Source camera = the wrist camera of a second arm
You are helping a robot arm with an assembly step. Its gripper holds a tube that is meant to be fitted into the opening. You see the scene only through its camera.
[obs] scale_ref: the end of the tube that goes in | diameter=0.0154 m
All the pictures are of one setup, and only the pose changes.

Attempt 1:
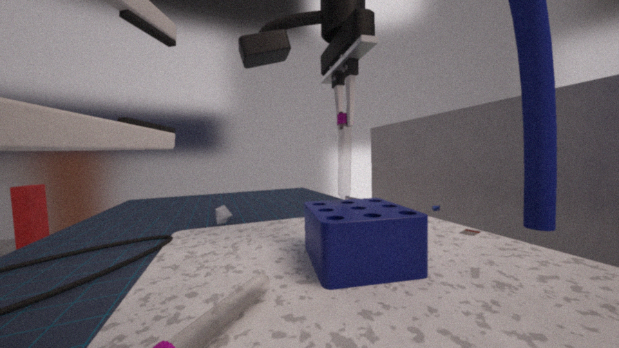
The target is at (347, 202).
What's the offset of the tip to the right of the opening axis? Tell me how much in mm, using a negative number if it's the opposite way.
-4.1
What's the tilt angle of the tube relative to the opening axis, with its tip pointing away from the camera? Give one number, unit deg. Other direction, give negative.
-3
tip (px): (344, 198)
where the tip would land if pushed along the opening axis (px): (344, 202)
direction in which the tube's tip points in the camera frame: [-0.01, 1.00, 0.01]

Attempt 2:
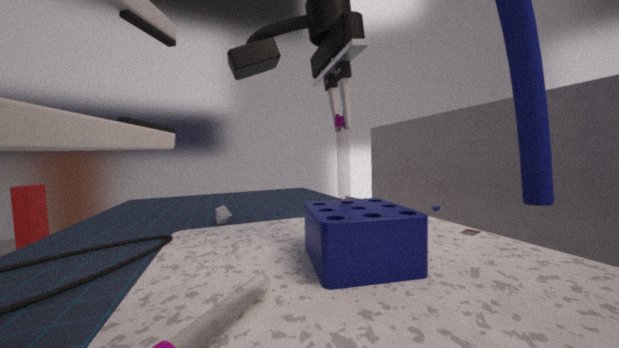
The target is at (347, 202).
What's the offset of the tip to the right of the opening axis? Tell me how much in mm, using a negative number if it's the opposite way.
-3.8
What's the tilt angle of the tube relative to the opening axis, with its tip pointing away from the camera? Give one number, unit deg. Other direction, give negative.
1
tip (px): (344, 199)
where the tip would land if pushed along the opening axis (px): (344, 201)
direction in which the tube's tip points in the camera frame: [0.03, 1.00, 0.07]

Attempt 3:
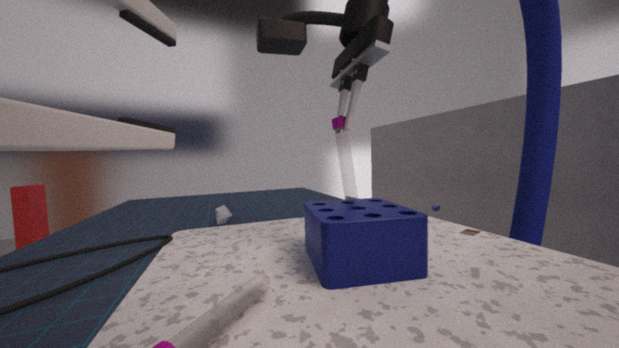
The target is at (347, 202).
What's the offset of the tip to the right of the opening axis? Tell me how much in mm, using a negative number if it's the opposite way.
5.2
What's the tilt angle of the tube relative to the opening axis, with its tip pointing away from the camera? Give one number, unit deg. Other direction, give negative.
-1
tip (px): (352, 202)
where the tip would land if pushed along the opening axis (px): (352, 202)
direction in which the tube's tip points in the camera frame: [0.15, 0.99, 0.01]

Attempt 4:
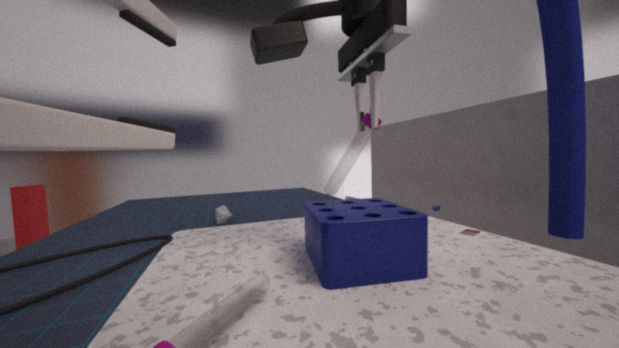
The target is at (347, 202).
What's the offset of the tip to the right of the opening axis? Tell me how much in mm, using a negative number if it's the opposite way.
-23.2
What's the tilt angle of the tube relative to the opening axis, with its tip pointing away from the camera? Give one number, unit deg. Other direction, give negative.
5
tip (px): (327, 194)
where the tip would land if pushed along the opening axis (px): (327, 204)
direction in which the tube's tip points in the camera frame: [-0.49, 0.85, 0.19]

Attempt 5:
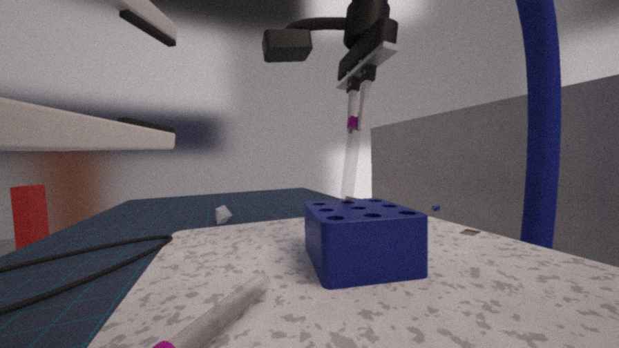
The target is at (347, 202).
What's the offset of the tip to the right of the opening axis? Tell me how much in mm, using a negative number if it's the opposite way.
-1.4
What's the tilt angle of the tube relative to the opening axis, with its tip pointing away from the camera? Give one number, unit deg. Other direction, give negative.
-5
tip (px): (346, 200)
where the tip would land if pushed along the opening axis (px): (346, 201)
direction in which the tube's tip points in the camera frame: [-0.11, 0.99, 0.00]

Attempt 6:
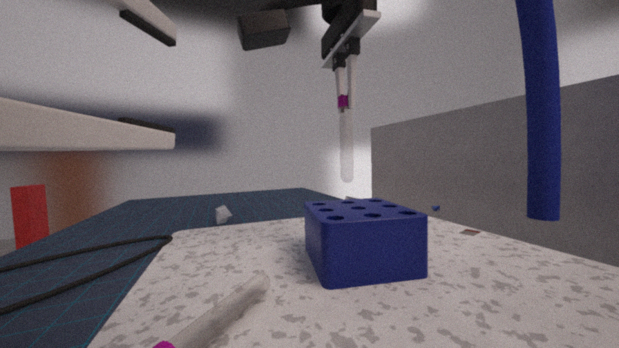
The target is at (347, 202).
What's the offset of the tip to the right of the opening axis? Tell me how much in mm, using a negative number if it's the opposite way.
0.0
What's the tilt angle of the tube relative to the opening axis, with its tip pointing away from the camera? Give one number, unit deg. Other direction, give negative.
0
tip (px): (347, 182)
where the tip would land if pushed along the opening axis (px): (347, 202)
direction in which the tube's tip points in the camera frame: [0.03, 1.00, 0.06]

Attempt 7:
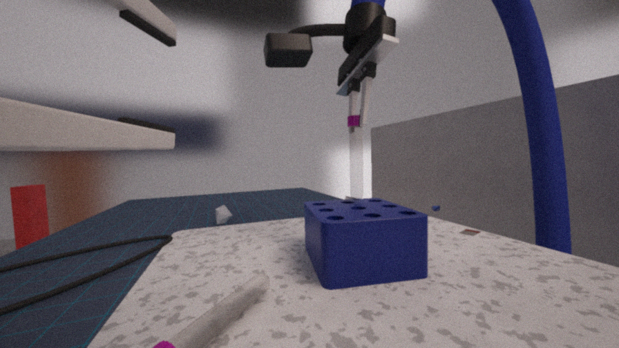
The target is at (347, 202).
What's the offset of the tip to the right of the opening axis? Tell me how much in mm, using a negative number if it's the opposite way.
11.0
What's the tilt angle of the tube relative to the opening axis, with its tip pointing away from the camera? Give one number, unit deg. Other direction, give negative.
0
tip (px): (356, 200)
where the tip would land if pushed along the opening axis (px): (356, 201)
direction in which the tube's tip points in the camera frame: [0.03, 1.00, 0.06]

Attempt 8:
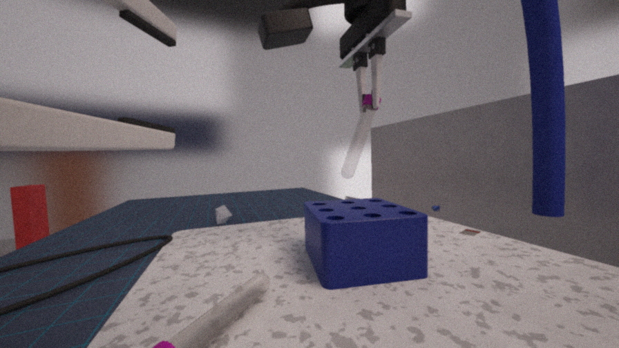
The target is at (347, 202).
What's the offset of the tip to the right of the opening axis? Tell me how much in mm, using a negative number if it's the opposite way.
-1.8
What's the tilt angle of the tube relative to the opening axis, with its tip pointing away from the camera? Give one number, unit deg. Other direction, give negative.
-7
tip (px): (345, 178)
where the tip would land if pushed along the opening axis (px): (346, 203)
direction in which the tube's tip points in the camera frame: [-0.32, 0.95, -0.01]
